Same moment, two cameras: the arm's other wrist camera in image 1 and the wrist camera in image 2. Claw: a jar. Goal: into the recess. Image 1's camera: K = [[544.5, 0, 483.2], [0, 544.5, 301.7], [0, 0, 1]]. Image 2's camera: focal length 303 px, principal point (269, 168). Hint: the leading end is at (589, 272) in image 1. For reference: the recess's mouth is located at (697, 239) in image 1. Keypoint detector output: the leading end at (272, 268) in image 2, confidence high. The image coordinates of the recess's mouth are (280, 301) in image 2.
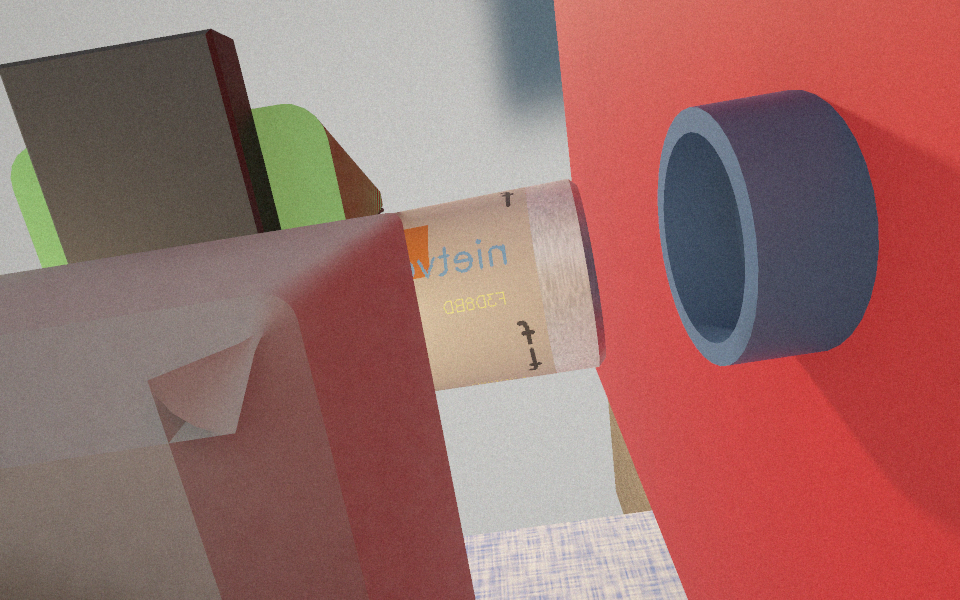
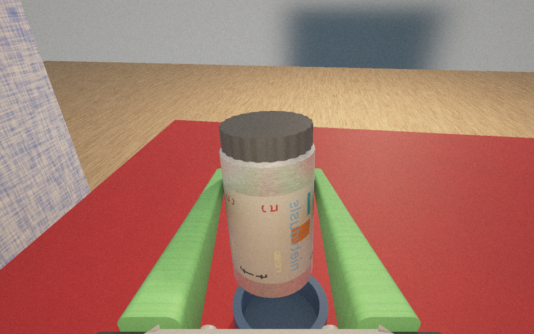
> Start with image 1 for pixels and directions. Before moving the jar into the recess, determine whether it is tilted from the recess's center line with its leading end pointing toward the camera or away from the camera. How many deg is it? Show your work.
If it were straight, the jar would be seen about 81° from end-on
It's seen about 87° from end-on
Its rear end leans 87 - 81 = 6° away from the camera, so its leading end points toward the camera
=> toward, 6°
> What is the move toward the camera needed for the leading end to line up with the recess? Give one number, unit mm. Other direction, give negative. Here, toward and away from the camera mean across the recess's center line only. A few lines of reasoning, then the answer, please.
Image 1: leading end at (589, 272), recess at (697, 239)
Image 2: leading end at (272, 268), recess at (280, 301)
Let g be the gap along the axis, d the offset away from image 1's camera, and s the offset downward in image 1
s ≈ 3.9 mm
In image 1 it looks 28.3 mm out along the axis: 0.94 g + 0.33 d = 28.3
In image 2 it looks 19.9 mm out along the axis: 0.59 g + 0.78 d - 0.21 s = 19.9
Solving: g = 28.3 mm, d = 5.2 mm
=> +5.2
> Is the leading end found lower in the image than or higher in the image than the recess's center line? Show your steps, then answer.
Leading end at (589, 272), recess at (697, 239)
Gap along the axis ≈ 28.1 mm
Pushed straight in, it lands at (692, 255)
Its miss has a component of 14.6 px down in the image
Scale that way ≈ 3.74 px/mm
Offset = 14.6 / 3.74 = 3.9 mm
=> lower
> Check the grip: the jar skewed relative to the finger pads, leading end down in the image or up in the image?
up
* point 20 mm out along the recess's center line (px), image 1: (621, 252)
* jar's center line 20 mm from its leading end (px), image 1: (518, 284)
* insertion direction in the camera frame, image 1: [0.99, -0.16, -0.05]
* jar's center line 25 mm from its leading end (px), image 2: (271, 238)
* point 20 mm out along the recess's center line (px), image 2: (280, 282)
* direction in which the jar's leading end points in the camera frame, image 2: [0.04, 0.90, 0.43]
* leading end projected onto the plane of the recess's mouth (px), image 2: (273, 295)
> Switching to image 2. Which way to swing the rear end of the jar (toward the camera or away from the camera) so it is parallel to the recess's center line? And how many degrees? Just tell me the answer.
toward, 5°
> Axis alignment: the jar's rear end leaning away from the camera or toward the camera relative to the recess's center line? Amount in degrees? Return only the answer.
away, 5°
